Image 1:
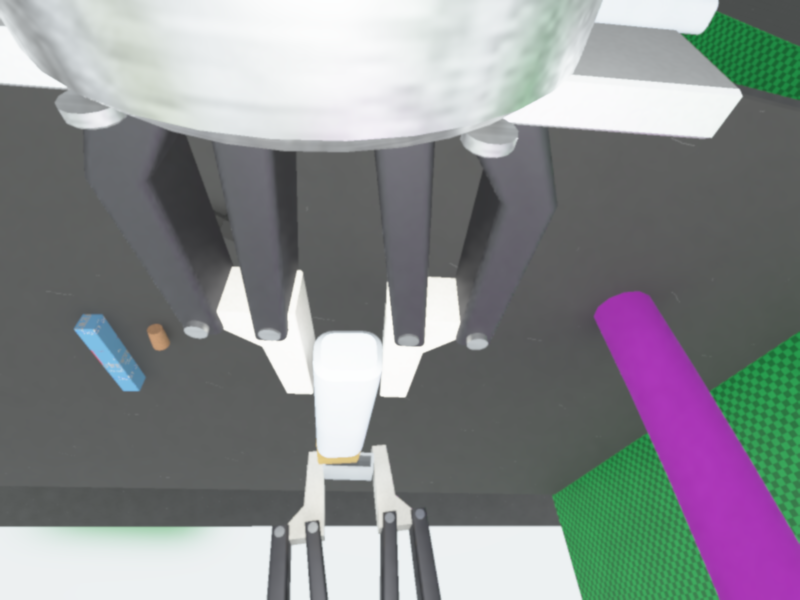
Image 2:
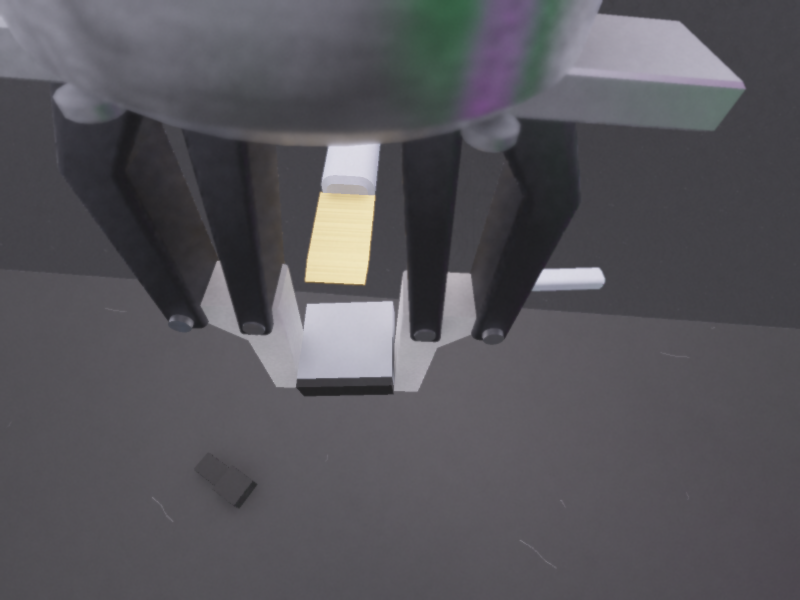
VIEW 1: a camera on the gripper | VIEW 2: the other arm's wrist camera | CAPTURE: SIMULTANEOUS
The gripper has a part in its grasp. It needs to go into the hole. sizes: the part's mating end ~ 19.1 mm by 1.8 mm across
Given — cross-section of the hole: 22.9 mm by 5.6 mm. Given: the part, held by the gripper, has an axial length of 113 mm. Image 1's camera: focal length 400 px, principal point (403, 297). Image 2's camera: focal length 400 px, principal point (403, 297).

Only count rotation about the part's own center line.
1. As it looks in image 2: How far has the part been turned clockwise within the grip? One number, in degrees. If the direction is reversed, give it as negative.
5
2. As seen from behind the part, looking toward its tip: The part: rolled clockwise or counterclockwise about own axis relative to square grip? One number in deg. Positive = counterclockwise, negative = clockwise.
5
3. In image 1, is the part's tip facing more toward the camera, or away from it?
Away
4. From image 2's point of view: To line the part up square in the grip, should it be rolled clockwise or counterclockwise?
Counterclockwise
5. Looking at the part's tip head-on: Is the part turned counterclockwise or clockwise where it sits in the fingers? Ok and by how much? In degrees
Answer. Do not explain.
Clockwise, 5 degrees
